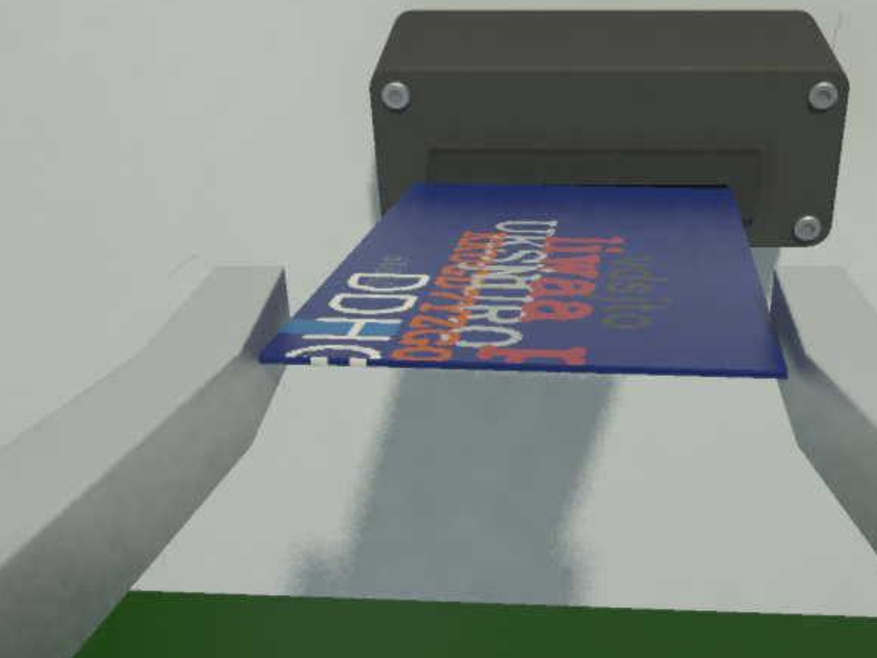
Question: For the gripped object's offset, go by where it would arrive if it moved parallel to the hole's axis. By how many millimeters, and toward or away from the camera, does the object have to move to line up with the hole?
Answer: 17.1 mm away from the camera.
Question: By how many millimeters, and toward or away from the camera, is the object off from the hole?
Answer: 17.1 mm toward the camera.
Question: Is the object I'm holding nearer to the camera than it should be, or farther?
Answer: It's nearer than it should be.
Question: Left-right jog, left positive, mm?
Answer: -4.3 mm
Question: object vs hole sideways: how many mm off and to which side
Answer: 4.3 mm, left
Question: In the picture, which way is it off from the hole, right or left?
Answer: left
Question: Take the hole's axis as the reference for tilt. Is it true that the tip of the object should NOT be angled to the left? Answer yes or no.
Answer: no
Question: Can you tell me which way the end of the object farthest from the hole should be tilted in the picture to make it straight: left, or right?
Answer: Right
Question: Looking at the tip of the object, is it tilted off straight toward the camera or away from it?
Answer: Away
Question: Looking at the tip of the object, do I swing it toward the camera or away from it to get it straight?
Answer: Toward
